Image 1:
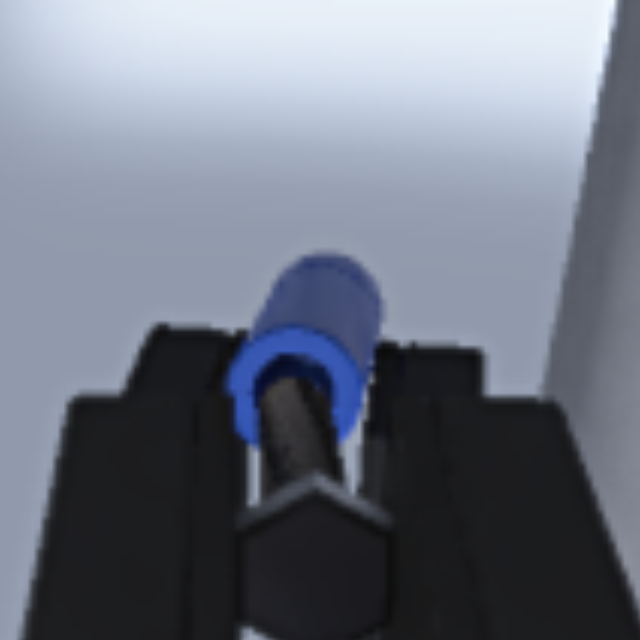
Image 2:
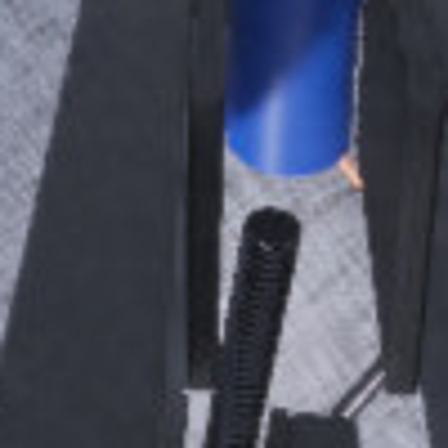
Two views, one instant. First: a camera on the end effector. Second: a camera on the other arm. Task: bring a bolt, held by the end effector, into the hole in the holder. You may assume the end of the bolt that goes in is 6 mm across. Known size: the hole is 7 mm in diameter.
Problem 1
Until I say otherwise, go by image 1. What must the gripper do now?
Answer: Swing the bolt's back end 6 degrees to the left, pivoting on its tip. Move the bolt 1.0 mm to the left and 1.2 mm toward the bottom of the picture. Then guide it straight in.
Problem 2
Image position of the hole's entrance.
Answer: (294, 394)
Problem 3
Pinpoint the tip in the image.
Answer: (294, 412)
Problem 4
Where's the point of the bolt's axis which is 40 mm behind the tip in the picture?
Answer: (313, 563)
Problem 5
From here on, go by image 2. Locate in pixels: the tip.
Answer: (273, 225)
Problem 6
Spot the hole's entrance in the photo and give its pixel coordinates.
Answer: (288, 139)
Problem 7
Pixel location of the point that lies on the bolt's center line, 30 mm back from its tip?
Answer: (233, 429)
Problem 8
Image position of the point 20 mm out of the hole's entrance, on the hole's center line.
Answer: (280, 298)
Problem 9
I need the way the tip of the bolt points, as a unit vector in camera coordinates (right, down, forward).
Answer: [0.12, -0.78, -0.61]
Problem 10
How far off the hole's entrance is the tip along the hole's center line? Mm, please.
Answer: 11.5 mm
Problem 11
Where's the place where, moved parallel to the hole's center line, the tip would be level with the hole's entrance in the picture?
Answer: (277, 130)
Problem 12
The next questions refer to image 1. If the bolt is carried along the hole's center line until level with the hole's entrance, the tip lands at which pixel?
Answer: (306, 380)
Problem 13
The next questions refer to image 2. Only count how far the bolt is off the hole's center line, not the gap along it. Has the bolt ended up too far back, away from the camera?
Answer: Yes
